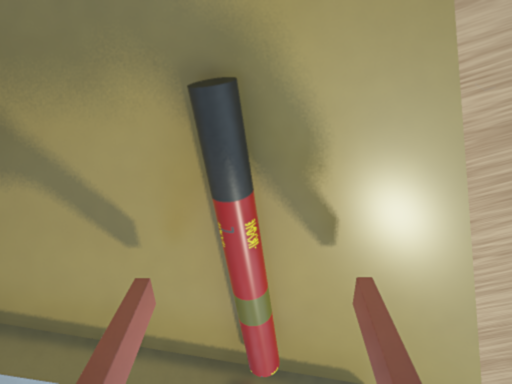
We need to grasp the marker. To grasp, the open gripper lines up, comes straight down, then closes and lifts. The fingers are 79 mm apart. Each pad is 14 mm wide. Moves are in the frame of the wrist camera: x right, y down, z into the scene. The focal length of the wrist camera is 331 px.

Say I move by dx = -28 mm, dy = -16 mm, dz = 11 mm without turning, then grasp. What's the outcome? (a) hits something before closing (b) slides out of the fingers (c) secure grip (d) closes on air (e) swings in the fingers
c

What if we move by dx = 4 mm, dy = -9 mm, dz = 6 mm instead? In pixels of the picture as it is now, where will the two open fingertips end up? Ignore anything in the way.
(166, 265) and (359, 264)

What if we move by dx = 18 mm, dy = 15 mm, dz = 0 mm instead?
(197, 328) and (399, 328)

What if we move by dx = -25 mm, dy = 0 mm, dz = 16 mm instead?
(109, 280) and (286, 280)

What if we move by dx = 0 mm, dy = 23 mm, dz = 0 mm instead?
(153, 350) and (354, 351)

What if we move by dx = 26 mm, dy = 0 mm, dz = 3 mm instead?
(218, 288) and (416, 288)
